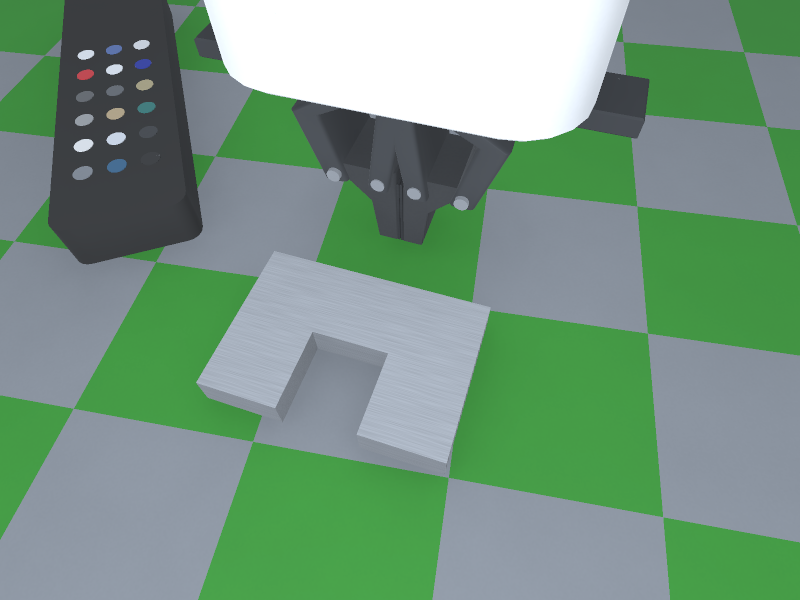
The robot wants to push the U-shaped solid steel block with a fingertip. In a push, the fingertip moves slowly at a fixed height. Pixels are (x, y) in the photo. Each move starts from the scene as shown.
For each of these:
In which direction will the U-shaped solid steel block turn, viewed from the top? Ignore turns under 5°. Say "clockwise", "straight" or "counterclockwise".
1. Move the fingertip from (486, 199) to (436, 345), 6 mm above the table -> clockwise
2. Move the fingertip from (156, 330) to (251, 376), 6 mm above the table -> counterclockwise
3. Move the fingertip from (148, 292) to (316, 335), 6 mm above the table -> straight
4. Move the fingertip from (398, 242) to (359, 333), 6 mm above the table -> straight
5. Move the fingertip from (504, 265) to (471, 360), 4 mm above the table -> clockwise
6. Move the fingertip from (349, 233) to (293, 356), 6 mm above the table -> counterclockwise
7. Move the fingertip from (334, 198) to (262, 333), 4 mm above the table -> counterclockwise
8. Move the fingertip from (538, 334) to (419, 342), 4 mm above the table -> straight
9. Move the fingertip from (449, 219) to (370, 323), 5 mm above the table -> straight
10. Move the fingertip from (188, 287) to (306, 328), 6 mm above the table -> straight
